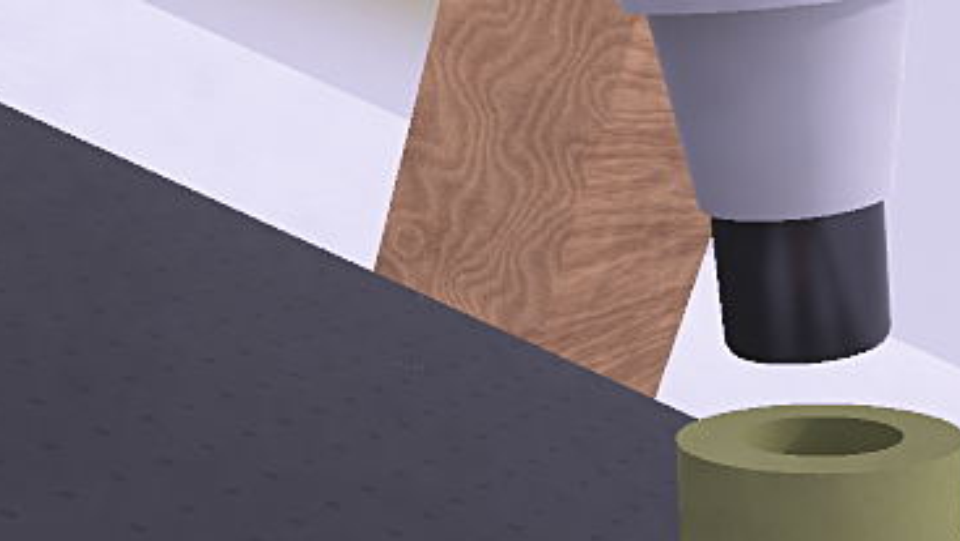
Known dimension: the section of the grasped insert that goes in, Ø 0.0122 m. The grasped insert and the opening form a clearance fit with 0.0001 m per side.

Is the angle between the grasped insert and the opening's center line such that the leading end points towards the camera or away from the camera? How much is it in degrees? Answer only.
away, 6.5 degrees
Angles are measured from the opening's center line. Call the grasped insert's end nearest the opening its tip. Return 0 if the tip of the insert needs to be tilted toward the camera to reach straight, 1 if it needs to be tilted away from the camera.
0
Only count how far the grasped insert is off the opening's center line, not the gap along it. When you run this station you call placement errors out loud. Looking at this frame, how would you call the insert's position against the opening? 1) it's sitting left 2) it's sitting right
1
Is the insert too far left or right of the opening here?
left
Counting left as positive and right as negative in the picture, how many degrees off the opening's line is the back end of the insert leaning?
4.8°
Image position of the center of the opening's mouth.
(821, 435)
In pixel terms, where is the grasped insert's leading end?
(808, 339)
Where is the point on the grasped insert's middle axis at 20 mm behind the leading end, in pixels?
(781, 39)
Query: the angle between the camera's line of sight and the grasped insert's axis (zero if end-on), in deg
73.5 degrees
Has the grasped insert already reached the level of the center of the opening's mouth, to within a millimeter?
no
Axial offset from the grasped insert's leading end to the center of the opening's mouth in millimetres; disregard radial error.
7.2 mm
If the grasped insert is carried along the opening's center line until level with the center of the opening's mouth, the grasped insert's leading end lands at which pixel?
(808, 437)
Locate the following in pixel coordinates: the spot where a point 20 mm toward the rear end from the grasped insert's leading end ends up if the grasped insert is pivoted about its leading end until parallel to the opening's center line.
(807, 36)
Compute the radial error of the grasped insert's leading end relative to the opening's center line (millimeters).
1.2 mm
